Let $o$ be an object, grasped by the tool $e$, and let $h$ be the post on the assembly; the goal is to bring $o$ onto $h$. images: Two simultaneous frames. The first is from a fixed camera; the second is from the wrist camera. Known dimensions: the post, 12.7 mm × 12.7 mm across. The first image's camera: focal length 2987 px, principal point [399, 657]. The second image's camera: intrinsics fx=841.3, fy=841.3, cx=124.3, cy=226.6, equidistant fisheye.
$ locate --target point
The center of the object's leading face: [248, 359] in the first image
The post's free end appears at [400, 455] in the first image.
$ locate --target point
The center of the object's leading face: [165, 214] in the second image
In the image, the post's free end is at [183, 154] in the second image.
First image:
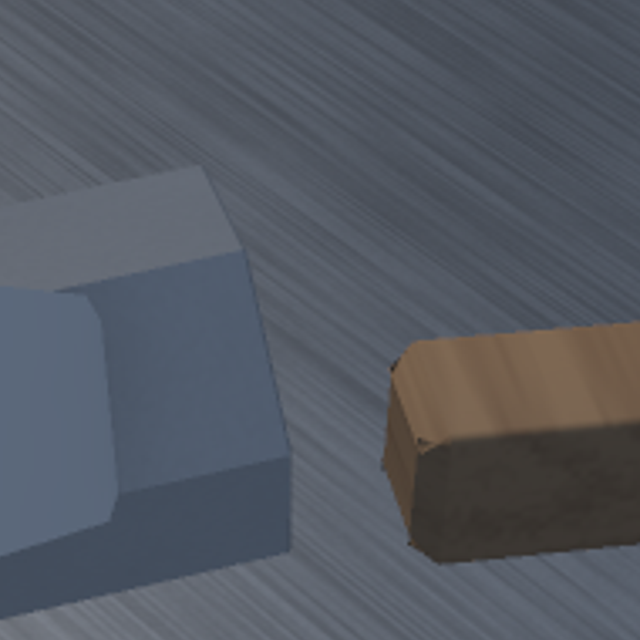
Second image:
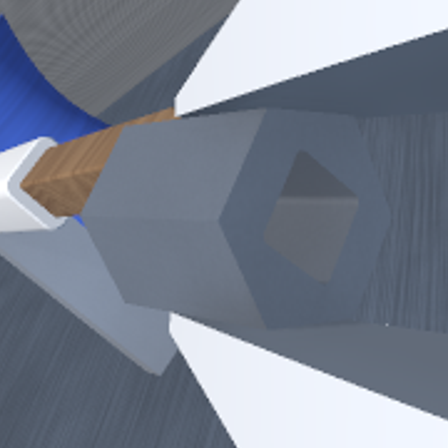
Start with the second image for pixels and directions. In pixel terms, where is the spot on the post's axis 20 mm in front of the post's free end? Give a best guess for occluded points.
[246, 141]

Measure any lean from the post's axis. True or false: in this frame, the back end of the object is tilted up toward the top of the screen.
False

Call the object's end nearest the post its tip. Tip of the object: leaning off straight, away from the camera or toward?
Toward

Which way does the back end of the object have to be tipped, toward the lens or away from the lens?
Toward the lens

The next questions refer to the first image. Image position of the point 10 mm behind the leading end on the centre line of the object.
[124, 386]

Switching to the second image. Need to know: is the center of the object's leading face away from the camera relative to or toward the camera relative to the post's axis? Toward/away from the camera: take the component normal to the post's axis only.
toward

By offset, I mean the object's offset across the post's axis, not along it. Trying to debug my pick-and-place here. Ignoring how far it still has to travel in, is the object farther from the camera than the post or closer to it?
Closer

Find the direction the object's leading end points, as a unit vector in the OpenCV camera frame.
[-0.53, -0.03, 0.85]

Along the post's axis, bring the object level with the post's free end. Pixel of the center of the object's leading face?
[140, 216]

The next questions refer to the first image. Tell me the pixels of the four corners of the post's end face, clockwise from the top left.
[389, 359], [421, 445], [410, 552], [379, 465]

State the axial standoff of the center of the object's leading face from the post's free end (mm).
9.1

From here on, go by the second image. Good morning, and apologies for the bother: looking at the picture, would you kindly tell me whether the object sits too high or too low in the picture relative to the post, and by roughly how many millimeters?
Too low, by 9.2 mm

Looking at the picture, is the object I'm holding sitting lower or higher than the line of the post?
lower

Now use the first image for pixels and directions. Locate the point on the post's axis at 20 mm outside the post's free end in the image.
[139, 480]

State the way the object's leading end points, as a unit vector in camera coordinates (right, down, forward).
[0.96, -0.23, 0.15]

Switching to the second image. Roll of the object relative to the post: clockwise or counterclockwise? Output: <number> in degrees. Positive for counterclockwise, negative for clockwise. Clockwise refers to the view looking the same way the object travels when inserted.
10

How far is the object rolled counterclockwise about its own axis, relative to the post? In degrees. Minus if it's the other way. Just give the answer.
10

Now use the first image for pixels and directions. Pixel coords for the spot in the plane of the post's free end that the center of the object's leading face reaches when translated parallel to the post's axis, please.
[360, 349]
